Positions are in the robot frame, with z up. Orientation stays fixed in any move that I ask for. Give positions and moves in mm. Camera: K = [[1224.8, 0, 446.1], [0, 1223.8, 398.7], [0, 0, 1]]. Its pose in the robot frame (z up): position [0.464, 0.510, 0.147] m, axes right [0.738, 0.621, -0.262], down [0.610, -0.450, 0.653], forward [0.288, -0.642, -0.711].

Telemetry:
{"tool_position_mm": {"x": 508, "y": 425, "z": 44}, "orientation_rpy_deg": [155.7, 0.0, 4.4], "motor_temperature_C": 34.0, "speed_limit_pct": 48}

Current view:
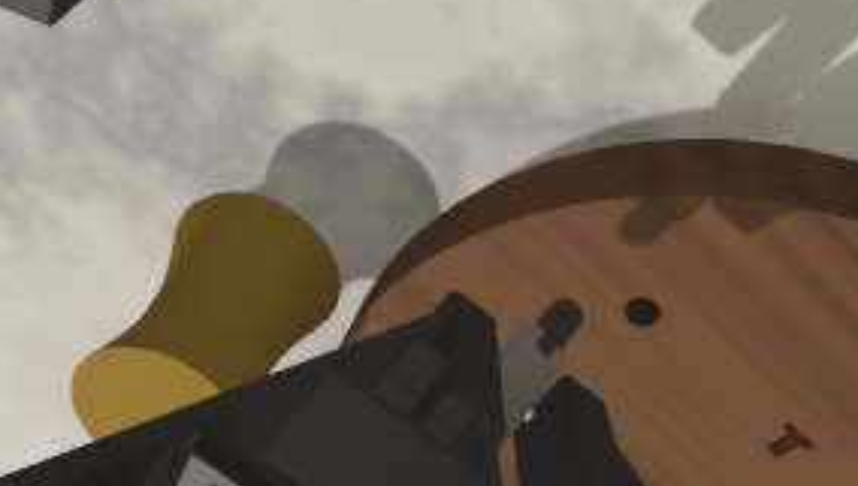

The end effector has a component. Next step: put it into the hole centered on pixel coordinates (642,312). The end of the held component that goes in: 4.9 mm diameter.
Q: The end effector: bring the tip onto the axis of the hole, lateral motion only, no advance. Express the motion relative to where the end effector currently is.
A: {"x": 11, "y": 0, "z": 0}
